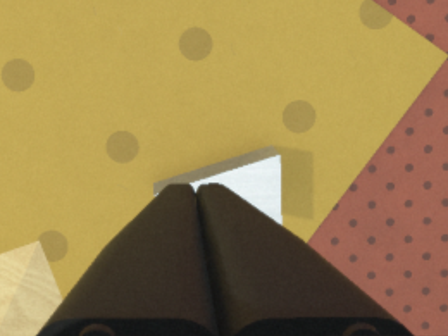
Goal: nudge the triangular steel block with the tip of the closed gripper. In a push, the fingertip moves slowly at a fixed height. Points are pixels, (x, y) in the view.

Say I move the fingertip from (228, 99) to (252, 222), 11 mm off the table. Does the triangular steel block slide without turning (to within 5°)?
No.
